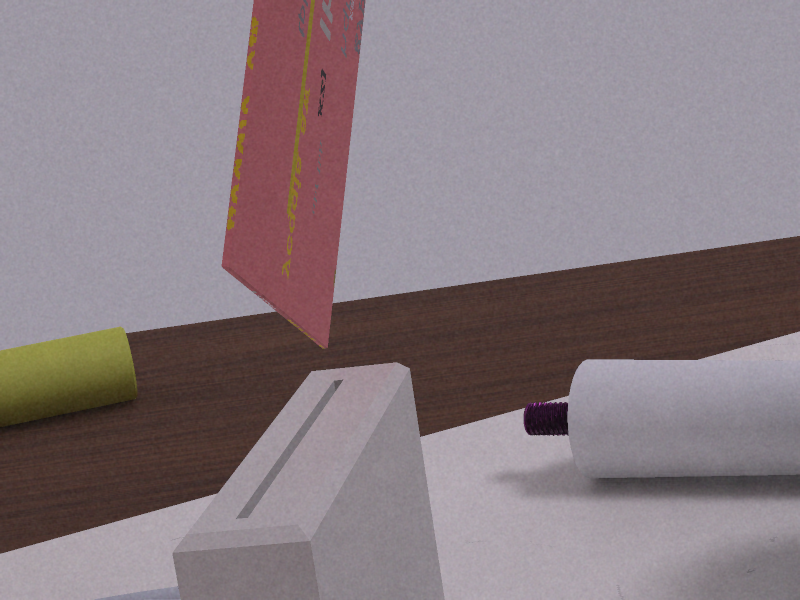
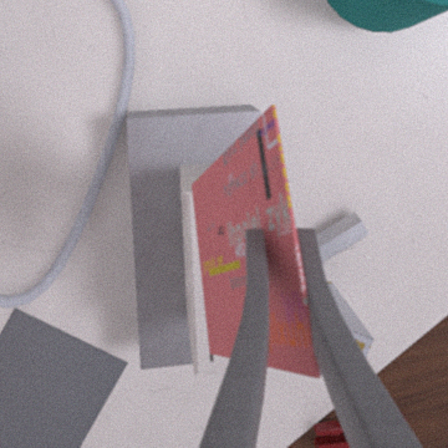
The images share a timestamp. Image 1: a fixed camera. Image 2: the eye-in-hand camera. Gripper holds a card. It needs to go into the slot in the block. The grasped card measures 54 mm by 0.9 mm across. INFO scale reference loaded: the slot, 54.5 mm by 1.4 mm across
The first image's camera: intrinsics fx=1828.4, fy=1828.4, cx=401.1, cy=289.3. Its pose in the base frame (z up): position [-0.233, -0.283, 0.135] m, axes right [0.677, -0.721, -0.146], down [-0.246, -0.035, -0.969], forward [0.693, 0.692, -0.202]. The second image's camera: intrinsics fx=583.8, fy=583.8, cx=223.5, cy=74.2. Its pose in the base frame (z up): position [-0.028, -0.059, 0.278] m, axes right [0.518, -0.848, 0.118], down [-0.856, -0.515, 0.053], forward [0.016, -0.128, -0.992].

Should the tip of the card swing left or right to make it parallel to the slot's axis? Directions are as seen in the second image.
right

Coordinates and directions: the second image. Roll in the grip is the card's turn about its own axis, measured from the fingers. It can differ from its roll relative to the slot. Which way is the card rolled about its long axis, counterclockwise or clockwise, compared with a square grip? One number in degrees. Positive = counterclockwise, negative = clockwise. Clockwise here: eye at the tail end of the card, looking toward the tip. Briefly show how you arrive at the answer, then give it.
Across its tip, its midline runs from (192, 188) to (210, 348)
Square in the fingers, that would run from (201, 188) to (201, 349)
So it's rolled about 7° counterclockwise
=> 7

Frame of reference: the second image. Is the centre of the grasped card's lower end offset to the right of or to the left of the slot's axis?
left

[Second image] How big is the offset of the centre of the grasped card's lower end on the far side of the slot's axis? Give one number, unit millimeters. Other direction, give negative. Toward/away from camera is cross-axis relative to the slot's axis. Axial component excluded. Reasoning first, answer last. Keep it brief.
The second image: tip at (201, 264), slot at (208, 288)
The first image: tip at (280, 313), slot at (296, 441)
Let g be the gap along the axis, d the offset away from the second image's camera, and s the offset to the right in the second image
s ≈ -0.8 mm
In the second image it looks -7.6 mm out along the axis: 0.4 g + 0.92 d = -7.6
In the first image it looks 16.4 mm out along the axis: 0.96 g - 0.27 d - 0.03 s = 16.4
Solving: g = 13.1 mm, d = -14.0 mm
=> -14.0

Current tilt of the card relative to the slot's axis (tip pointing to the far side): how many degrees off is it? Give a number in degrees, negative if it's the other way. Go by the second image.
23

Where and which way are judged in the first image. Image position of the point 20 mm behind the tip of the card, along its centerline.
(297, 161)

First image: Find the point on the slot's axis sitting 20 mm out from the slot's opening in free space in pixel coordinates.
(269, 281)

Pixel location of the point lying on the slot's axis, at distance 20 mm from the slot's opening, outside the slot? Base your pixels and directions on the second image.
(214, 313)

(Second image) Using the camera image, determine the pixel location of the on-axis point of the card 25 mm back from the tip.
(219, 258)

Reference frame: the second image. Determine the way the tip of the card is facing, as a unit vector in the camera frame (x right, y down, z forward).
[-0.25, 0.37, 0.89]

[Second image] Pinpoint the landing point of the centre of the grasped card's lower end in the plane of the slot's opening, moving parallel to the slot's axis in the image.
(198, 251)

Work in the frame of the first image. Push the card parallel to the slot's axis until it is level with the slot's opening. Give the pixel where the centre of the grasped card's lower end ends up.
(296, 410)

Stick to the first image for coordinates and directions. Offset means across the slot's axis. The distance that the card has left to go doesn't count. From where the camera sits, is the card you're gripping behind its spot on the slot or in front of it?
Behind

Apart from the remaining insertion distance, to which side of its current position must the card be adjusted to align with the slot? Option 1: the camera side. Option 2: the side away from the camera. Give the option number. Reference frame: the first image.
1
